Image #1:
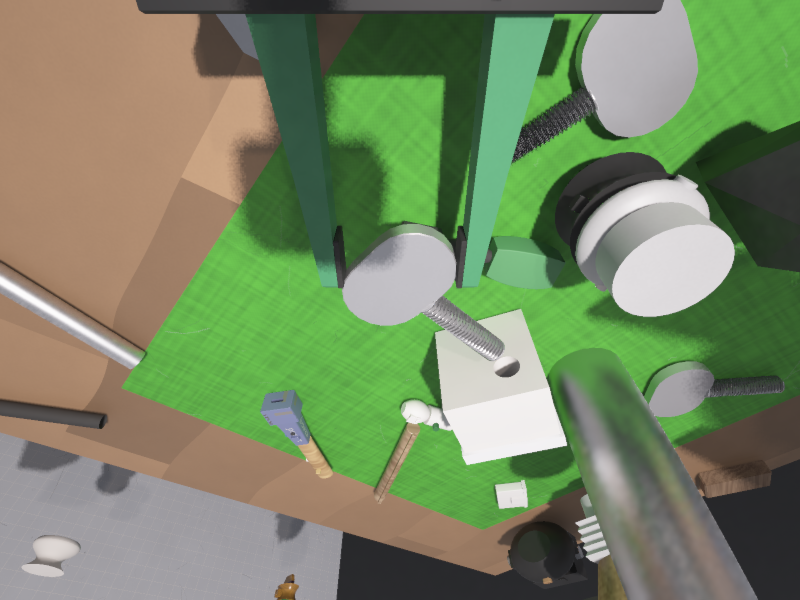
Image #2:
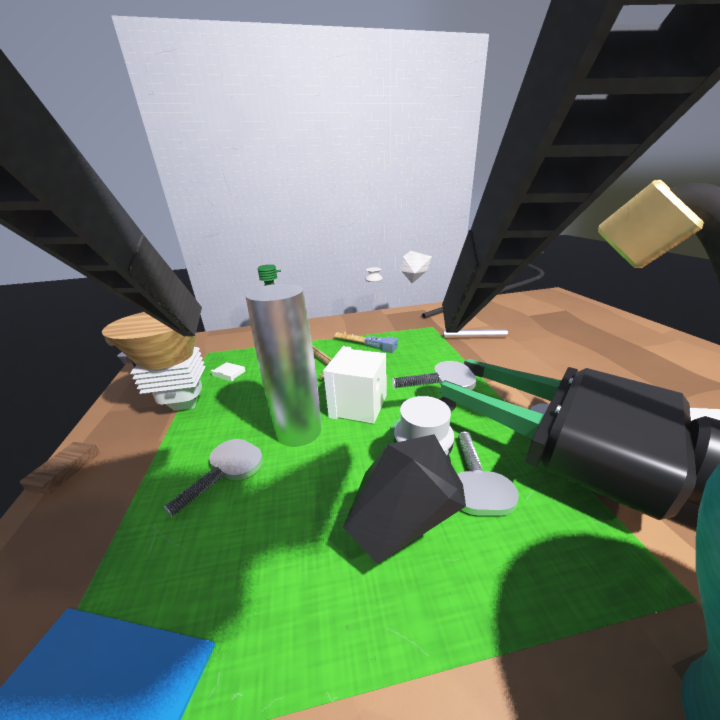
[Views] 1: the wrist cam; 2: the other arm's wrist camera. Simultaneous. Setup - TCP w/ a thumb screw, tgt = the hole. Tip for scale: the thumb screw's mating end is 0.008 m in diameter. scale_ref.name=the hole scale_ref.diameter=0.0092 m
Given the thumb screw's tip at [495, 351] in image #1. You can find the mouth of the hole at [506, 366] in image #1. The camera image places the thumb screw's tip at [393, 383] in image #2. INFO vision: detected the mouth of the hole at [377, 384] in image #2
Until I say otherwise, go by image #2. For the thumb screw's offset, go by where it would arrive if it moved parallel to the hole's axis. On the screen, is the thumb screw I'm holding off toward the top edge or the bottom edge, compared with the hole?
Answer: top

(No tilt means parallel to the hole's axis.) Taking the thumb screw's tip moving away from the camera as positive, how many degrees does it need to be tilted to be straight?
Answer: 21.0°

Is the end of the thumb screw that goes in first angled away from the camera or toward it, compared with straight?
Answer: toward

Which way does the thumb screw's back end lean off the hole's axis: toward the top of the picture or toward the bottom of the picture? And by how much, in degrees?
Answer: up, 14.9°

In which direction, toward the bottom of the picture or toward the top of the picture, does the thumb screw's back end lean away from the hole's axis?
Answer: up

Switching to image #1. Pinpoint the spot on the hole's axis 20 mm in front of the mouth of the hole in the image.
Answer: [493, 327]

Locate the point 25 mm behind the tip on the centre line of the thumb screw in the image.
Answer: [443, 312]

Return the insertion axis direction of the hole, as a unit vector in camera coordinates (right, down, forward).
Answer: [0.36, 0.72, 0.59]

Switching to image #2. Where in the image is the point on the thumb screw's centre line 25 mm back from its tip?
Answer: [428, 378]

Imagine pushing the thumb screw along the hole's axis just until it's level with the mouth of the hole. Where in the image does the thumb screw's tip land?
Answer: [378, 381]

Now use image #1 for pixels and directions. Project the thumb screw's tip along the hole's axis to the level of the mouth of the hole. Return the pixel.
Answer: [502, 371]

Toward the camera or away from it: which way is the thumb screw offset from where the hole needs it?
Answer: Toward
